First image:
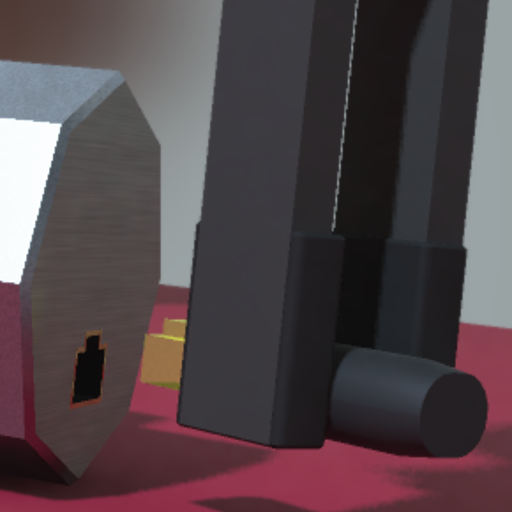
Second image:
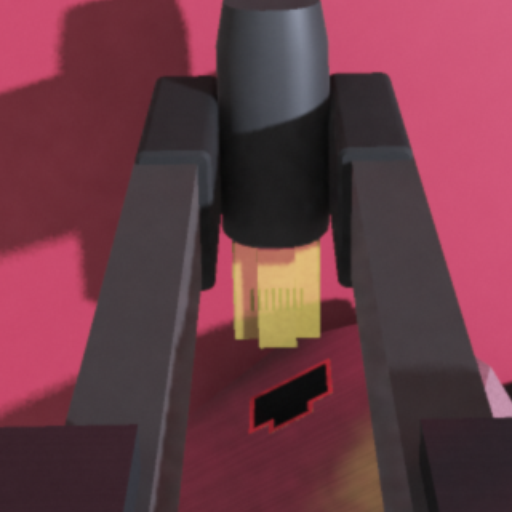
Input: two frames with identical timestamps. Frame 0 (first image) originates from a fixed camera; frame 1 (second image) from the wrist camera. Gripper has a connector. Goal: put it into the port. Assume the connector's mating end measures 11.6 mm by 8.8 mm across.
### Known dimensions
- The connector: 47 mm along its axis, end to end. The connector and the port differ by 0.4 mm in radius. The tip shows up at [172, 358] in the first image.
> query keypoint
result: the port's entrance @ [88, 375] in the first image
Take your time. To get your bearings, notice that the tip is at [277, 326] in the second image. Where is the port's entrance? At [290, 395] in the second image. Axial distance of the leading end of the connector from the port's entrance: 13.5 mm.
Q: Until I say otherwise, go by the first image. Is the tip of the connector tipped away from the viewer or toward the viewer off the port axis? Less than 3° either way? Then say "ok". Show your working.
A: If it were straight, the connector would be seen about 74° from end-on
It's seen about 45° from end-on
Its back end leans 74 - 45 = 29° toward the viewer, so its tip points away from the viewer
=> Away
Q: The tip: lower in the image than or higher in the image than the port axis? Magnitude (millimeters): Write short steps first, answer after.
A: Tip at [172, 358], port at [88, 375]
Gap along the axis ≈ 13.5 mm
Pushed straight in, it lands at [79, 344]
Its miss has a component of 29.7 px toward the top of the picture
Scale that way ≈ 7.0 px/mm
Offset = 29.7 / 7.0 = 4.2 mm
=> Higher, 4.2 mm
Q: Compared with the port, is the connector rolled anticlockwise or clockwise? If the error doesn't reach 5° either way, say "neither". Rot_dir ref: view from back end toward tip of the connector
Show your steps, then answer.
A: Across its tip, its midline runs from [168, 390] to [175, 327]
Matched to the port, that would run from [168, 390] to [175, 327]
So it's rolled about 0°
=> neither
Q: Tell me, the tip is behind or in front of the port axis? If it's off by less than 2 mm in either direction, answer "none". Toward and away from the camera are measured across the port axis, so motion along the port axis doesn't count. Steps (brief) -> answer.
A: The first image: tip at [172, 358], port at [88, 375]
The second image: tip at [277, 326], port at [290, 395]
Let g be the gap along the axis, d the offset away from the first image's camera, and s the offset downward in the first image
s ≈ -4.2 mm
In the first image it looks 10.9 mm out along the axis: 0.95 g + 0.31 d = 10.9
In the second image it looks 3.8 mm across the axis (right is positive): -0.91 d + 0.41 s = 3.8
Solving: g = 13.5 mm, d = -6.1 mm
=> In front
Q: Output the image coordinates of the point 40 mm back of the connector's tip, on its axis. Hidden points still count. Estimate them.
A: [405, 405]
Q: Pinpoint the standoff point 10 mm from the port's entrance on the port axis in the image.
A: [155, 386]
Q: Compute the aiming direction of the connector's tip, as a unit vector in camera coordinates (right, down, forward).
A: [-0.55, -0.07, 0.84]
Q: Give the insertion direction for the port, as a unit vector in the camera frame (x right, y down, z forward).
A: [-0.88, -0.11, 0.46]
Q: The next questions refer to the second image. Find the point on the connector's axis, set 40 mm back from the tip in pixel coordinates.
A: [272, 53]
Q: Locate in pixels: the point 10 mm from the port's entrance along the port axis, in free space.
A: [255, 343]
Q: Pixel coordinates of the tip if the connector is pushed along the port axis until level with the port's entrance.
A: [324, 398]
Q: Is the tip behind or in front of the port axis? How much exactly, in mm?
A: In front, 6.3 mm
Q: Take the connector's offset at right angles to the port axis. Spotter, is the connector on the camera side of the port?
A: Yes
